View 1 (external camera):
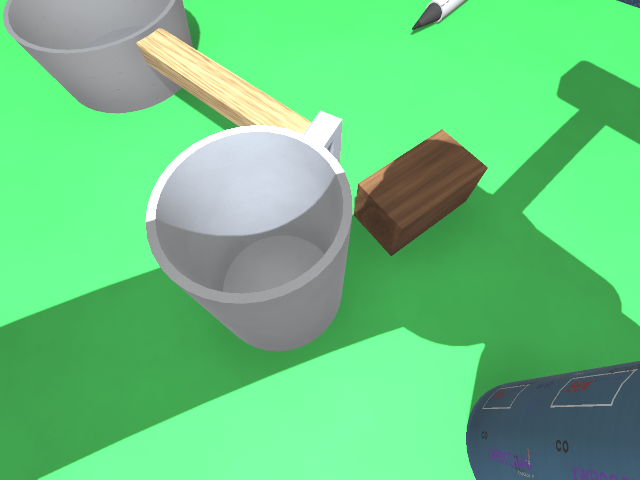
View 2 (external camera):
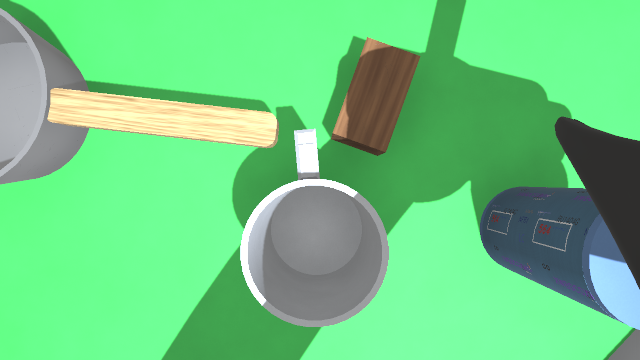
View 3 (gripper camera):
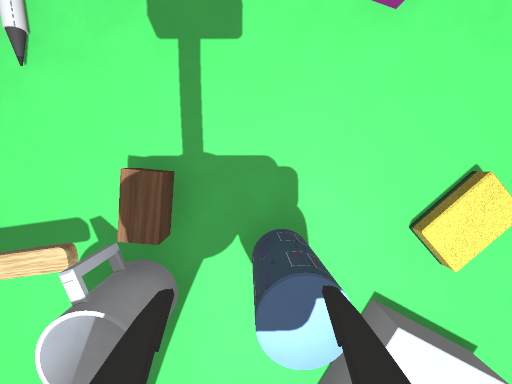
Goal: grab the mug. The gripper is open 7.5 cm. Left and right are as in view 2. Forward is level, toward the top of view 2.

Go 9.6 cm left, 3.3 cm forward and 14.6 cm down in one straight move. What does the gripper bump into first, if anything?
The mug
